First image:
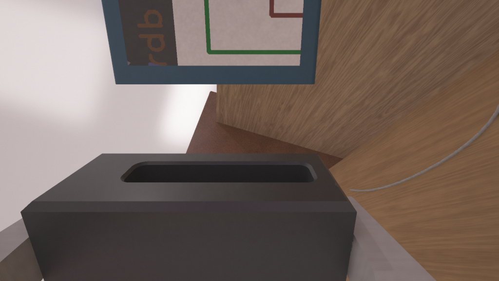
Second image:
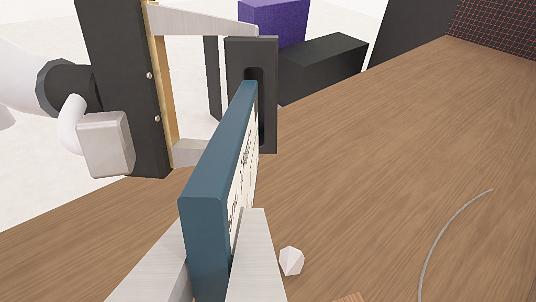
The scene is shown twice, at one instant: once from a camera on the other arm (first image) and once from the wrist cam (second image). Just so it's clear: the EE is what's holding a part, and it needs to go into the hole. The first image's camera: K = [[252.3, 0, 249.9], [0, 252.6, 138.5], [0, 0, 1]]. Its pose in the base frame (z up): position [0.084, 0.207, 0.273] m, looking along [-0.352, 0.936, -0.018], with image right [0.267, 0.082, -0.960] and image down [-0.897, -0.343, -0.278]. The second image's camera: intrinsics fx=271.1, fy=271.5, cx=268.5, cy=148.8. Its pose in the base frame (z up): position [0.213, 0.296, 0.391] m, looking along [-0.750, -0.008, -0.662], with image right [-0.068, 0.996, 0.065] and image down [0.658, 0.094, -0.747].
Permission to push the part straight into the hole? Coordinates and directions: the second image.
Yes. It's lined up and straight, so slide it straight in.
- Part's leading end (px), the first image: [216, 82]
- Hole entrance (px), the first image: [220, 170]
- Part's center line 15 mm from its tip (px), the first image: [214, 26]
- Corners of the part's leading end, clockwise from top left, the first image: [113, 84], [129, 80], [308, 80], [315, 84]
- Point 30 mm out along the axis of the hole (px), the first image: [216, 78]
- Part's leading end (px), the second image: [251, 123]
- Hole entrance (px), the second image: [254, 110]
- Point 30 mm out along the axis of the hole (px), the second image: [250, 124]
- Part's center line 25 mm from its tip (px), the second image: [247, 138]
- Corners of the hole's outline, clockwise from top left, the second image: [243, 68], [263, 68], [263, 146], [246, 146]
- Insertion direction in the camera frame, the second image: [0.03, -0.43, 0.90]
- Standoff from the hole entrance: 29 mm
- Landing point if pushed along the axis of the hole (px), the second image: [254, 110]
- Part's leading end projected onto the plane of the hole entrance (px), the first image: [220, 170]
